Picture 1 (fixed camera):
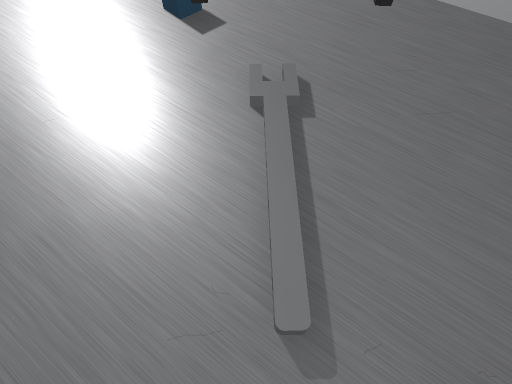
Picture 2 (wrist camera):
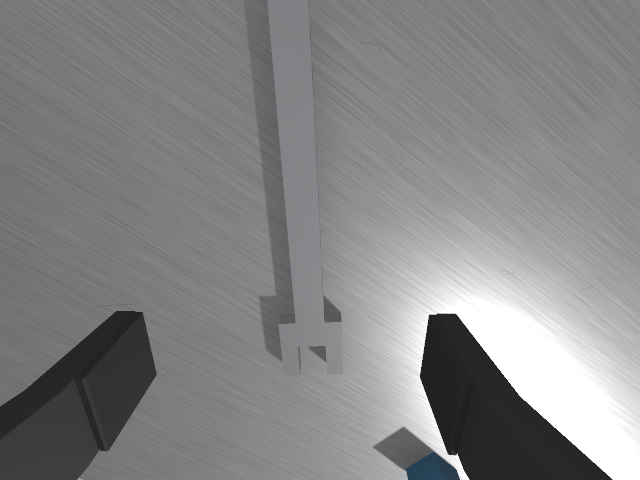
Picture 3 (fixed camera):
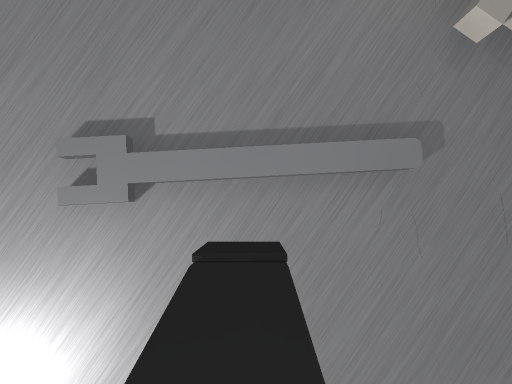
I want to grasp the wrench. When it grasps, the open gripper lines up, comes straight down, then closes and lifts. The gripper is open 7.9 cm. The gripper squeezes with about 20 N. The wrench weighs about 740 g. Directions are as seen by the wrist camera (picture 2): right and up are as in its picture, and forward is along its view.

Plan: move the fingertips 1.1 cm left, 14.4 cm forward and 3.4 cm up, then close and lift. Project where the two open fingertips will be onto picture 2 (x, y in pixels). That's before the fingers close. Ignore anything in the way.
[237, 234] and [345, 234]

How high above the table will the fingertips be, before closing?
0.6 cm

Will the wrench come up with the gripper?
Yes

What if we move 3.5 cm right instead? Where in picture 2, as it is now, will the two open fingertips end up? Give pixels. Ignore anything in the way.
[273, 343] and [545, 346]

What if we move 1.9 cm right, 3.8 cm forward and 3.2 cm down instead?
[244, 392] and [439, 394]

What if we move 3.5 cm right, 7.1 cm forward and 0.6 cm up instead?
[291, 287] and [447, 288]

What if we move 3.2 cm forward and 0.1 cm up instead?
[193, 314] and [397, 316]

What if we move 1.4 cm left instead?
[103, 343] and [376, 346]

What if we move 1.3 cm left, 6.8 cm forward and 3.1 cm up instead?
[195, 238] and [354, 239]
